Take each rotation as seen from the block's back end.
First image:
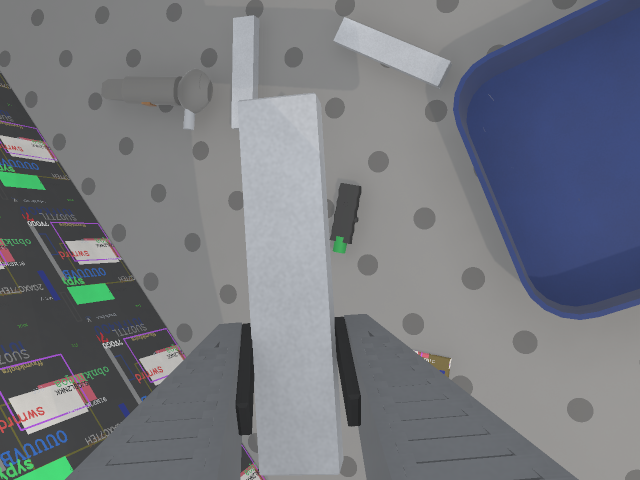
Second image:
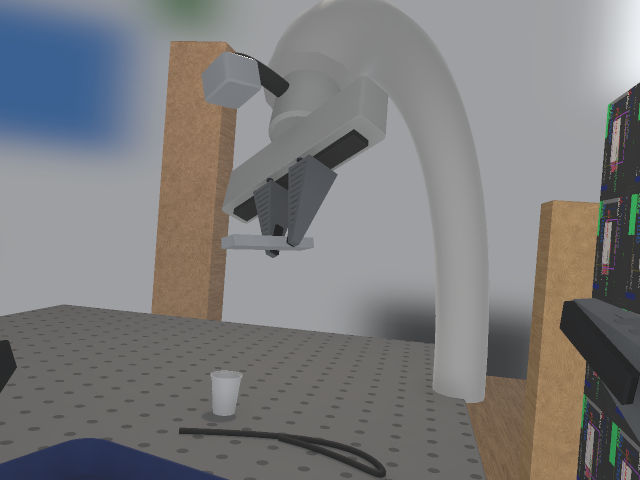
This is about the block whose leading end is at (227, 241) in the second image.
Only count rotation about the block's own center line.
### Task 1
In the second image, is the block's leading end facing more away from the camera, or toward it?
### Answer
Toward

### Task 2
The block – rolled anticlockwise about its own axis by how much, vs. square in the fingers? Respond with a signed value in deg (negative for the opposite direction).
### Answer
11

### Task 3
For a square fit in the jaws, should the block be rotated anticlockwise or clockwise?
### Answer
Clockwise
